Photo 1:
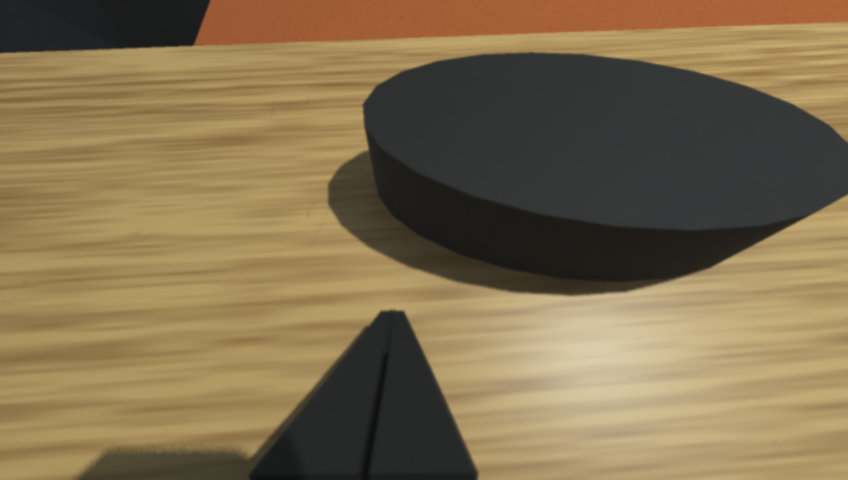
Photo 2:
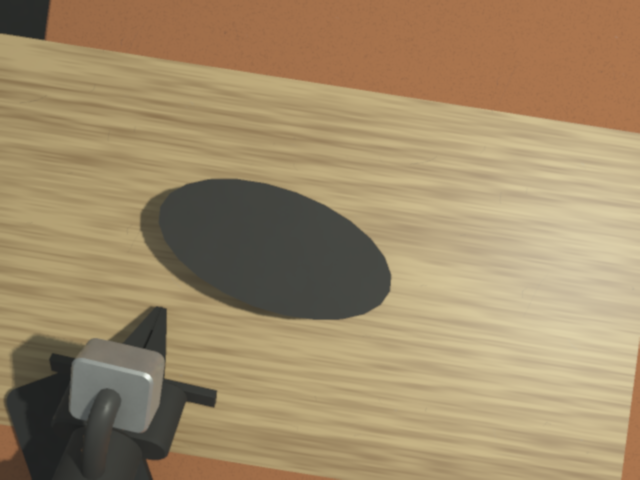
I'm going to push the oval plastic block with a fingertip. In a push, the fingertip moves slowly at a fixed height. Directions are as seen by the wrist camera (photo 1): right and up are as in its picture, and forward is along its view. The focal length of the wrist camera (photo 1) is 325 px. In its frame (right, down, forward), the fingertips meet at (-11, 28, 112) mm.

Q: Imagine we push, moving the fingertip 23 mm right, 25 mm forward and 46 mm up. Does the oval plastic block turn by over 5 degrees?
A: Yes

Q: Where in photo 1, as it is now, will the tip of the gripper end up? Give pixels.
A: (453, 197)

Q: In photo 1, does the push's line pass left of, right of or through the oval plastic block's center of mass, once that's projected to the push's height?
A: Left of it
